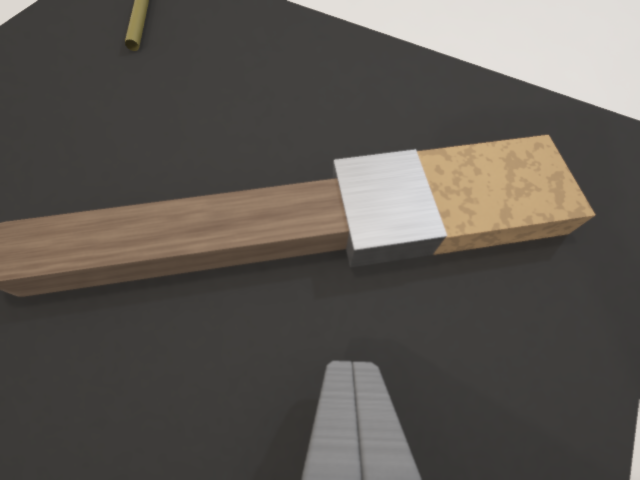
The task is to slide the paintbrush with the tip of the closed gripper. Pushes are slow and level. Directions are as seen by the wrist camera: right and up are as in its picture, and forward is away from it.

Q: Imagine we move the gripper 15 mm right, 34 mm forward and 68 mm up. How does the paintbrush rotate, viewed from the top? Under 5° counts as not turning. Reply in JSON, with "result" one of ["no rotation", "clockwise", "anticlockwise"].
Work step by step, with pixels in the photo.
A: The push goes from [351, 366] to [388, 128].
In the photo, it goes mostly up.
The center of mass is at [326, 216]. Projected to the push's height, it's at [326, 211].
The push's line passes right of the center of mass.
Pushing up, right of the center of mass, turns it counterclockwise.
Answer: {"result": "anticlockwise"}
